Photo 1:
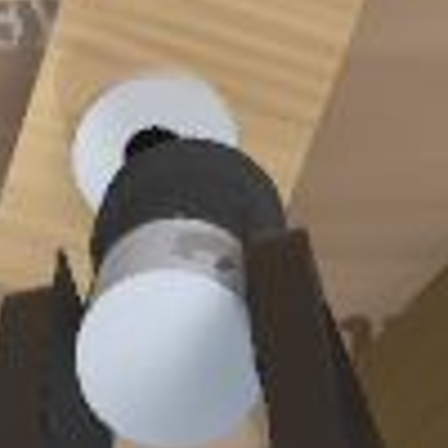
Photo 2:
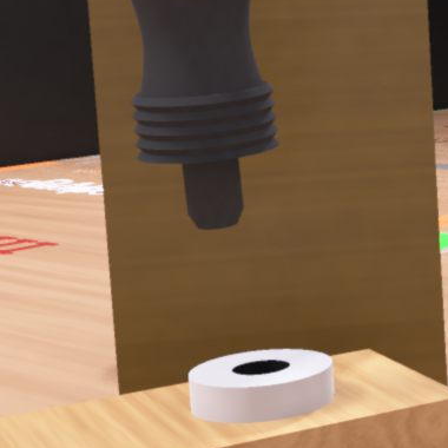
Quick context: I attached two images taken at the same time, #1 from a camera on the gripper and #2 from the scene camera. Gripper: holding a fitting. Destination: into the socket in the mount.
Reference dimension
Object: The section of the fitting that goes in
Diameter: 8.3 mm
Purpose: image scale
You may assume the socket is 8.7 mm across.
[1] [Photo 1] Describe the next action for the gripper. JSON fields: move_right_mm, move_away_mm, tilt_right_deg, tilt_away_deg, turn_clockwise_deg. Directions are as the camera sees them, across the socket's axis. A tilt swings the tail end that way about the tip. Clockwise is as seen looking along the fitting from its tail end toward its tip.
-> {"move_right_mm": -5.3, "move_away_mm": 2.6, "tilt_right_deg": 2, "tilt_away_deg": 4, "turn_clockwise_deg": 0}
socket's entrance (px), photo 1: [156, 158]
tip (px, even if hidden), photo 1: [196, 200]
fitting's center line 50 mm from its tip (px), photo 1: [171, 351]
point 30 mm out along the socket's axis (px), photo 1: [146, 242]
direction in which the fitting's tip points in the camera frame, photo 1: [0.08, -0.28, 0.96]
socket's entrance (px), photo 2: [261, 367]
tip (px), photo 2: [217, 224]
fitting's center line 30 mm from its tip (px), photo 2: [195, 28]
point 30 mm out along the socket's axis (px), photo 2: [247, 172]
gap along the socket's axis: 22.0 mm
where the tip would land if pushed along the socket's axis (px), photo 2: [227, 365]
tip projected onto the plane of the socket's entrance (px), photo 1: [198, 142]
